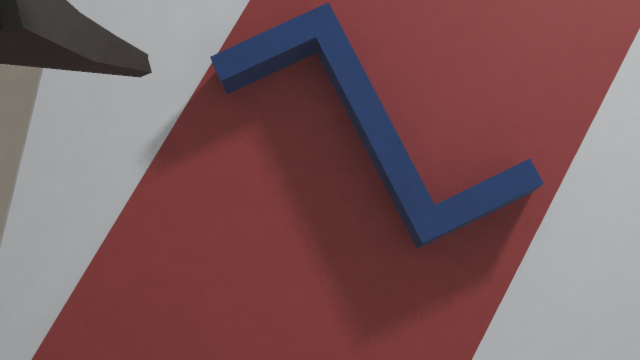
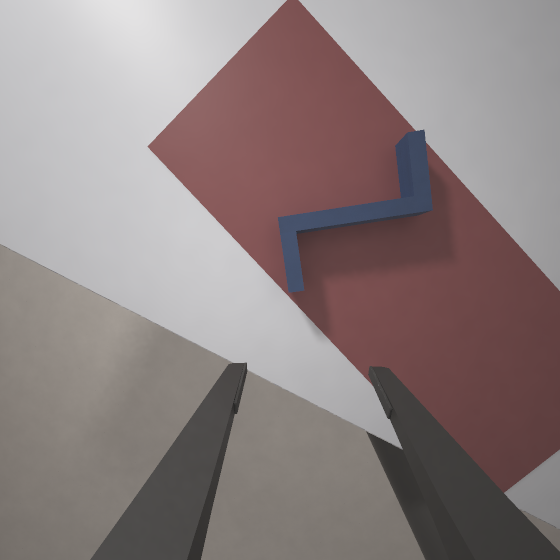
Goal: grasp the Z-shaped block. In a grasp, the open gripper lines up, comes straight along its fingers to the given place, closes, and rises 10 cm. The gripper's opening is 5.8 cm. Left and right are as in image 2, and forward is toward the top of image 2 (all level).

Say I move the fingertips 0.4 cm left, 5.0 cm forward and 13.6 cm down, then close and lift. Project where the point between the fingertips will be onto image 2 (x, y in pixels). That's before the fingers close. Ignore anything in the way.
[293, 263]

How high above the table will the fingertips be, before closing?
0.8 cm

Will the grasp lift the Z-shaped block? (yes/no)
yes

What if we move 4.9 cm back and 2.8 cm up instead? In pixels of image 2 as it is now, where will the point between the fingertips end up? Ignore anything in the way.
[312, 528]

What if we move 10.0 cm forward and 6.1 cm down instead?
[301, 191]

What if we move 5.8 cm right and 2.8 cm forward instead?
[433, 311]

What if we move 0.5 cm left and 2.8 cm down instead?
[295, 348]

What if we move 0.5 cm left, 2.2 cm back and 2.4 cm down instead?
[294, 386]

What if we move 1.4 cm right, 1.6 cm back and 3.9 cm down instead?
[324, 366]

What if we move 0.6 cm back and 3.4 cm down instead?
[303, 354]

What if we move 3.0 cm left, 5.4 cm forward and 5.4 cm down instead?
[257, 257]
